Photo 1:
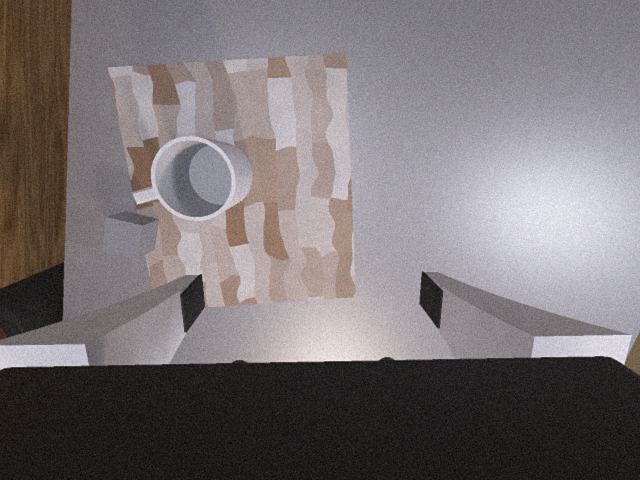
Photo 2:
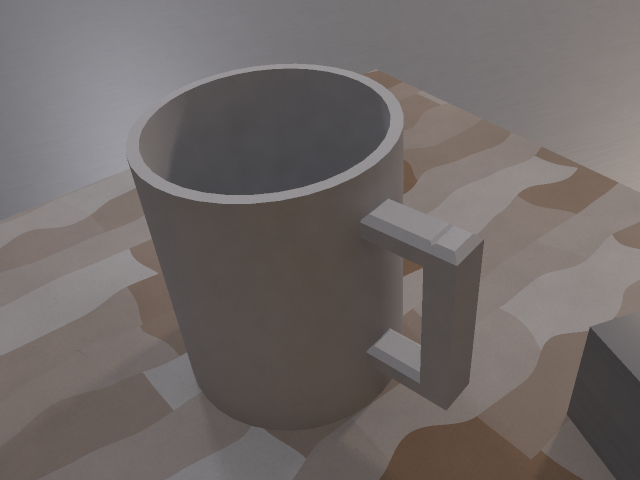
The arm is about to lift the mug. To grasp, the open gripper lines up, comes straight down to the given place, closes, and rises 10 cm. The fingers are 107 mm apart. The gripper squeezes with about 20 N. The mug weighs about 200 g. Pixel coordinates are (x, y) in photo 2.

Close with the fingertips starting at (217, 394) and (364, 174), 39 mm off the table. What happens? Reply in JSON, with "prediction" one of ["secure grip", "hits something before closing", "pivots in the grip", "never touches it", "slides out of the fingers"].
{"prediction": "secure grip"}
